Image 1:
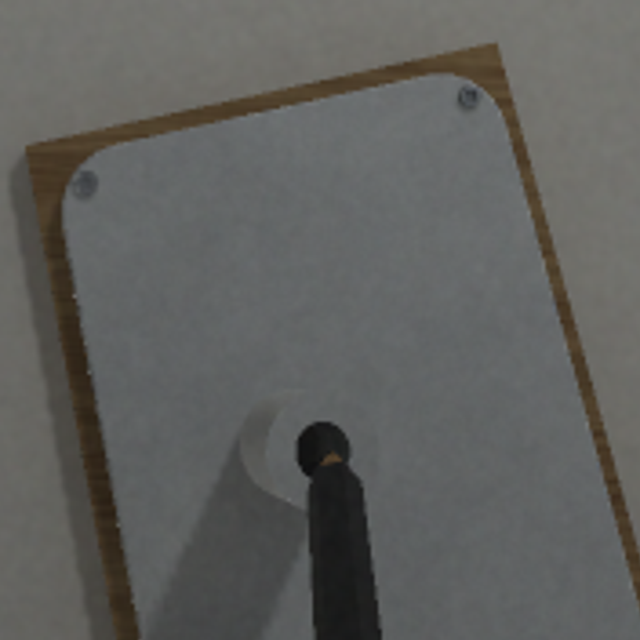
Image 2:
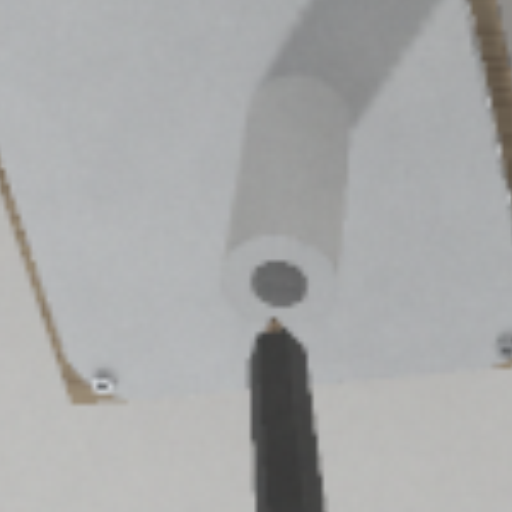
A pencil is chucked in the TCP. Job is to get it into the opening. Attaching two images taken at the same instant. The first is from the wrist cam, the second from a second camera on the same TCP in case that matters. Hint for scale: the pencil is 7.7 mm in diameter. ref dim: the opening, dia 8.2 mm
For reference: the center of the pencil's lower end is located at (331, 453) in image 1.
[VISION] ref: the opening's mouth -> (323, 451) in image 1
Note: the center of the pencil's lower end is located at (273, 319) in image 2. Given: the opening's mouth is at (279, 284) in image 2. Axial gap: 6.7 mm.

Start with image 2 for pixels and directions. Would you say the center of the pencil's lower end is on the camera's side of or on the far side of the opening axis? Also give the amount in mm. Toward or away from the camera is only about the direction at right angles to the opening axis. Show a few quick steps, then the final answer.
Leading end at (273, 319), opening at (279, 284)
Gap along the axis ≈ 6.7 mm
Pushed straight in, it lands at (278, 284)
Its miss has a component of 0.1 px away from the camera
Scale that way ≈ 5.64 px/mm
Offset = 0.1 / 5.64 = 0.0 mm
Answer: 0.0 mm

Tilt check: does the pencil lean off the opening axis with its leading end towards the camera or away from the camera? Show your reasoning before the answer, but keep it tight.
Leading end at (273, 319)
30 mm back along its center line: (283, 426)
If it were straight, that would be at (251, 504)
The difference has a component of 67.4 px towards the camera
At about 6.27 px/mm, that's 67.4 / 6.27 = 10.7 mm
Its rear end leans asin(10.7 / 30) = 21° that way, so its leading end points away from the camera
Answer: Away

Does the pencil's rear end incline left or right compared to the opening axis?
Right

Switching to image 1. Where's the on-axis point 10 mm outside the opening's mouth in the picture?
(333, 454)

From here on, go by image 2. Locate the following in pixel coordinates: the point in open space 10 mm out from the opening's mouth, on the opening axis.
(273, 337)

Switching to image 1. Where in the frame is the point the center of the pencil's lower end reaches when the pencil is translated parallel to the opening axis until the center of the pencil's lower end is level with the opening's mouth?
(324, 451)

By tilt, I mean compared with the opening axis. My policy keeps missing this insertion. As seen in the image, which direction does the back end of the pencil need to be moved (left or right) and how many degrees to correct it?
Right, 7 degrees

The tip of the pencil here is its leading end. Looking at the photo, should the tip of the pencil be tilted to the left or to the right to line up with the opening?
To the left.
